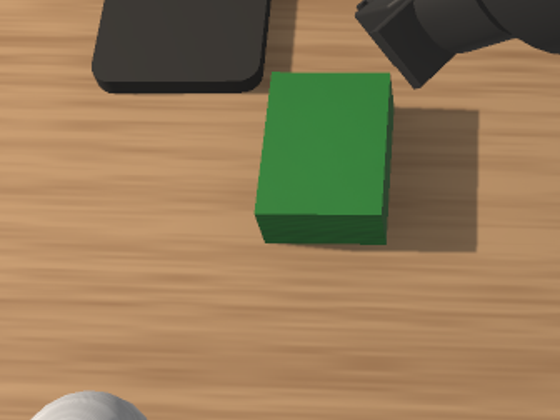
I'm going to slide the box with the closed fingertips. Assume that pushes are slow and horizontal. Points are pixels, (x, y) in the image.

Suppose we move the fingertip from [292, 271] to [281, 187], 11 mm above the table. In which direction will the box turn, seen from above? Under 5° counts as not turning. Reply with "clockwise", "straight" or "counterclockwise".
clockwise

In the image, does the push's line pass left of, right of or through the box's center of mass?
Left of it
